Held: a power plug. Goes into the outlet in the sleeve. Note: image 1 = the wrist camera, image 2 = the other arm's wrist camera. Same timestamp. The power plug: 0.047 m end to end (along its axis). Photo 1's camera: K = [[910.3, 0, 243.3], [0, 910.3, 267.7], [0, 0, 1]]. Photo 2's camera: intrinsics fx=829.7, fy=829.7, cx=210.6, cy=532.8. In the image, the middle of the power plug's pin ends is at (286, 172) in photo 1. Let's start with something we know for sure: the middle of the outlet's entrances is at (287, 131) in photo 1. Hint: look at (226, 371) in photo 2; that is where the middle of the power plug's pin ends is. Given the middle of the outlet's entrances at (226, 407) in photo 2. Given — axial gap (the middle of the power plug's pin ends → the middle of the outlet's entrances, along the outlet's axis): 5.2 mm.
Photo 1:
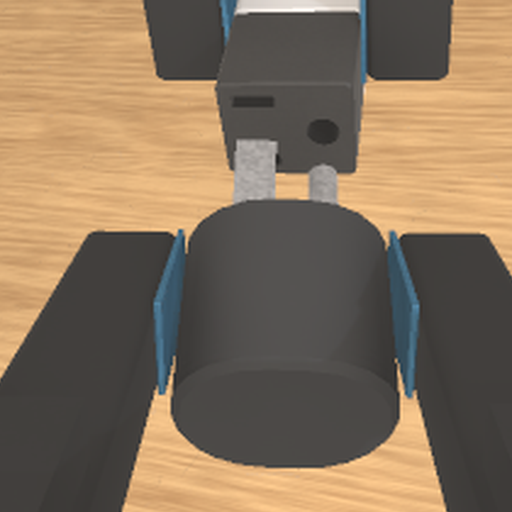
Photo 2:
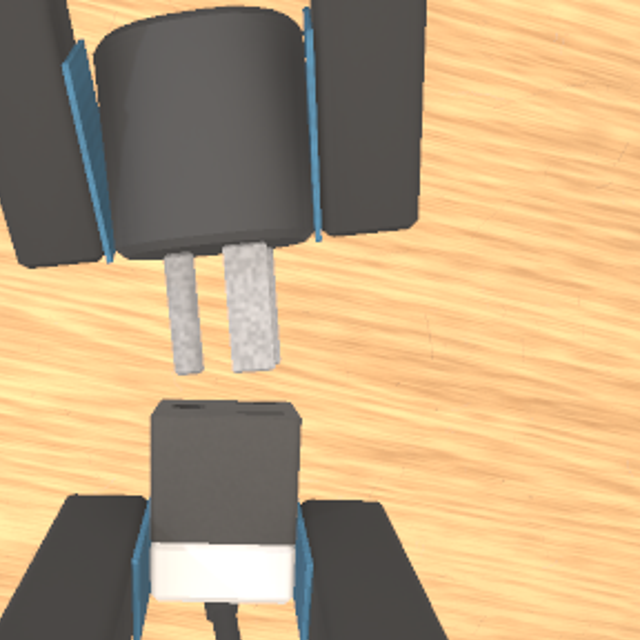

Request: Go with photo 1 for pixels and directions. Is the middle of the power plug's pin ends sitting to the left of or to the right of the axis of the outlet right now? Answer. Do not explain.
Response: right

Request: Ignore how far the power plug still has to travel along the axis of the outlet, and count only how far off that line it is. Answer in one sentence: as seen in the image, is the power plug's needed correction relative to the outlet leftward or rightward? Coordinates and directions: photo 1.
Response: Its needed correction is leftward.

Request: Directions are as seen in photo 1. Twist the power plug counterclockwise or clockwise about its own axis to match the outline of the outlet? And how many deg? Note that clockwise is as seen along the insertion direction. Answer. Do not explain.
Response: 8° counterclockwise

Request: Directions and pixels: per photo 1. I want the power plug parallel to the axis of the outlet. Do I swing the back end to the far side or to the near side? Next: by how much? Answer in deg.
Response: 1° to the far side

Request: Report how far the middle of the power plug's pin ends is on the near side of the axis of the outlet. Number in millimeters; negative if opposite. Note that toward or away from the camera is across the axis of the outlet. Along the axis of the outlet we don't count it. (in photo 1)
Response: -4.0

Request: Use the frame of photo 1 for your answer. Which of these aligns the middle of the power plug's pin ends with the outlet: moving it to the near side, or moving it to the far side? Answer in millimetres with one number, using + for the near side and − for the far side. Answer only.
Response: 4.0

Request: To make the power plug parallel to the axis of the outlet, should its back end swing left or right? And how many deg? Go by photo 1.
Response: 6° left

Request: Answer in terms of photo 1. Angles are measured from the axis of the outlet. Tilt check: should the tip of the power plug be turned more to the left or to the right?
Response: right
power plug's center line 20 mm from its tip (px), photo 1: (285, 264)
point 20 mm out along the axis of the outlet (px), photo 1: (272, 220)
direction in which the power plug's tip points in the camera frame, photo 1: [0.04, -0.77, 0.64]
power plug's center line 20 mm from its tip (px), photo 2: (214, 238)
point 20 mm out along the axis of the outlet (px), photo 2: (229, 272)
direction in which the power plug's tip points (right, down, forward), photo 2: [0.09, 0.96, 0.26]
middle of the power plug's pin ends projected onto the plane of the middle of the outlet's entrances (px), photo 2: (225, 404)
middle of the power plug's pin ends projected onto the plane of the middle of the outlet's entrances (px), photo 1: (290, 150)
